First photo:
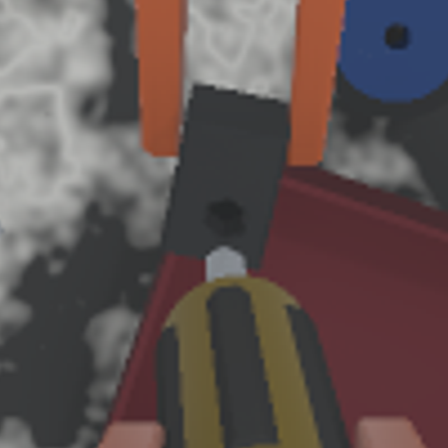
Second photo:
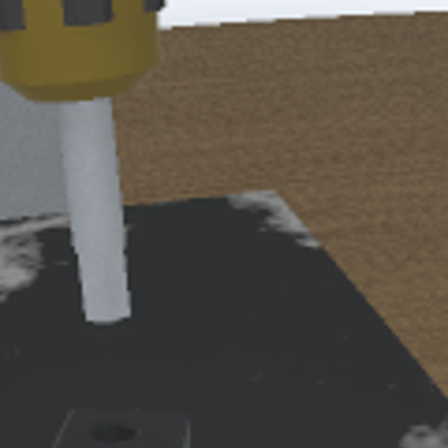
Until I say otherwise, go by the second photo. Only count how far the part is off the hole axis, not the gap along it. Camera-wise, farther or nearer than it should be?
Farther

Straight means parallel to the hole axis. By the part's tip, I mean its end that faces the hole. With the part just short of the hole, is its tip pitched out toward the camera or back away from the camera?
Back away from the camera

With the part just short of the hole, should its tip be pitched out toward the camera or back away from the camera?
Out toward the camera

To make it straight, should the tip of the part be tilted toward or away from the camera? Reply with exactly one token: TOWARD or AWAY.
TOWARD

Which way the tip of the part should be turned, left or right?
It should be turned to the left.

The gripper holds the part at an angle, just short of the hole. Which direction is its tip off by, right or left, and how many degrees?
Right, 5 degrees
